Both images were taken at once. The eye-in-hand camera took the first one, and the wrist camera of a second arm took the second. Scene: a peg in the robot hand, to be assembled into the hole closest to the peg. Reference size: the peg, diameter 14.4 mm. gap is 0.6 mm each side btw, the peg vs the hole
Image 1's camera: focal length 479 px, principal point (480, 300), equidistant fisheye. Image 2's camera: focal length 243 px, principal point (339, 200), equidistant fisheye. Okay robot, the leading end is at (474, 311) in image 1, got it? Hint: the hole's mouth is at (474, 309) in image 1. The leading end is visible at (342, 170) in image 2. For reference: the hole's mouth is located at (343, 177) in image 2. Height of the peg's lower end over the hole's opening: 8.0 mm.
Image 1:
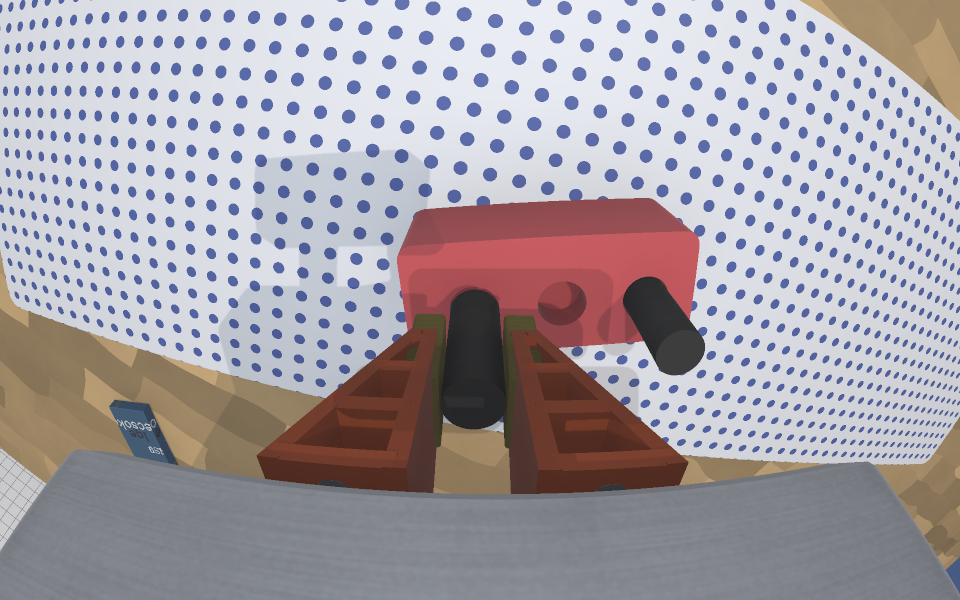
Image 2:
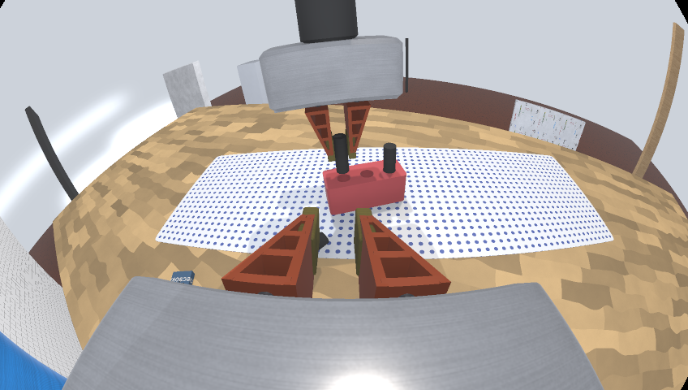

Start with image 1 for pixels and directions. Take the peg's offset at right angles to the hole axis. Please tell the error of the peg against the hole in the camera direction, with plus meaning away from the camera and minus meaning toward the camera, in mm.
-3.5 mm
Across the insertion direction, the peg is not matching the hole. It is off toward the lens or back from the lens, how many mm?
Toward the lens, 3.5 mm.
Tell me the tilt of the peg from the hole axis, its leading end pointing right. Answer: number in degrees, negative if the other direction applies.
0.0
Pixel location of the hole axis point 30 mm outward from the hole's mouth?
(473, 364)
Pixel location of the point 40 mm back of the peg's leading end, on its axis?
(473, 396)
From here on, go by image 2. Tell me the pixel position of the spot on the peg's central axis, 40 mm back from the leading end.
(339, 138)
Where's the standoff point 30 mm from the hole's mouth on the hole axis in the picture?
(341, 155)
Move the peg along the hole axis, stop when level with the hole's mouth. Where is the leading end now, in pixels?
(343, 176)
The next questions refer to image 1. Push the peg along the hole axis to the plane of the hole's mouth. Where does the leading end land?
(475, 299)
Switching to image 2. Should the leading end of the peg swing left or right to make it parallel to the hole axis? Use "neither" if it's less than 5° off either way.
neither
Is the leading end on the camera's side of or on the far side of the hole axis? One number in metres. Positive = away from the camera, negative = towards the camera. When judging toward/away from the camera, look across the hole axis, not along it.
0.0035
